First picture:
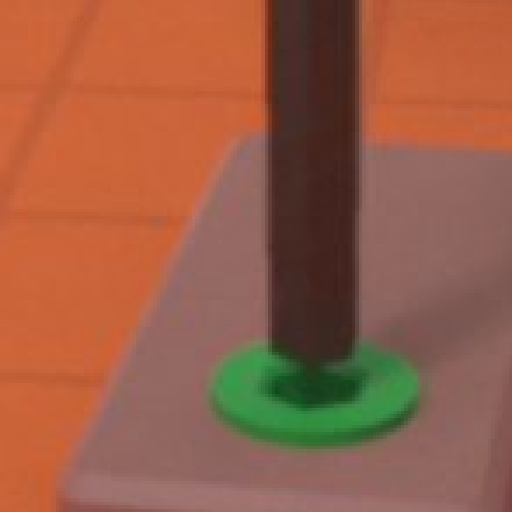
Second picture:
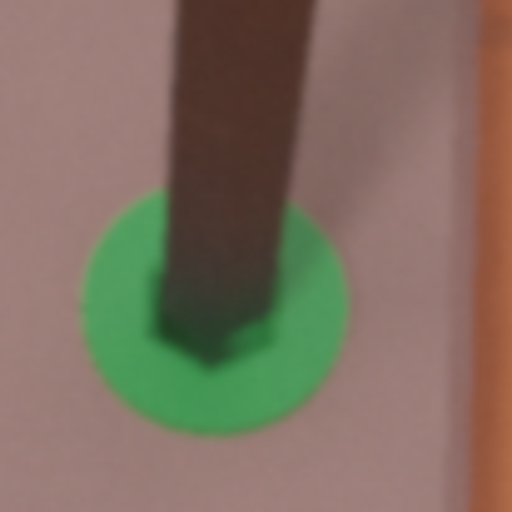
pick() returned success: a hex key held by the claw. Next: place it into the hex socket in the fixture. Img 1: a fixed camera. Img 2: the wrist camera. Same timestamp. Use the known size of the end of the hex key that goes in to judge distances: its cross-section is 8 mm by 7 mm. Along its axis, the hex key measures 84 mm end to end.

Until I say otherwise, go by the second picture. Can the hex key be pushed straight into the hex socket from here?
Not yet. Roll the hex key 3 deg clockwise, as seen from its top. Then slide it straight in.
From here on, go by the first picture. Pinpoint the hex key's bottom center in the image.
[313, 349]
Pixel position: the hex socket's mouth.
[313, 382]
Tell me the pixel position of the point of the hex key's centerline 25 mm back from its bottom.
[313, 64]
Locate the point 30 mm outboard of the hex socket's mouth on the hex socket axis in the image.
[316, 38]
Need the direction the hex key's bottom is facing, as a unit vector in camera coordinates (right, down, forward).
[0.00, 0.90, 0.44]
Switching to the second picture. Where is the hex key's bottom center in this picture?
[216, 286]
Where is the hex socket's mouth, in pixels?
[214, 303]
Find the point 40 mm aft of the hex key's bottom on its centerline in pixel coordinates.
[241, 28]
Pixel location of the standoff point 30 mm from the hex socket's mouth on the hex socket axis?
[235, 115]
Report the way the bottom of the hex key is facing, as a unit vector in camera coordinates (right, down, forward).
[-0.01, 0.23, 0.97]
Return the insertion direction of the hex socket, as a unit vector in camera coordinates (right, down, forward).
[-0.02, 0.25, 0.97]
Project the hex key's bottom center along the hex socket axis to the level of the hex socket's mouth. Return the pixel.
[214, 303]
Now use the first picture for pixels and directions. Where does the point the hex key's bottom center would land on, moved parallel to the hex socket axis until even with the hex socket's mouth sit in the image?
[313, 382]
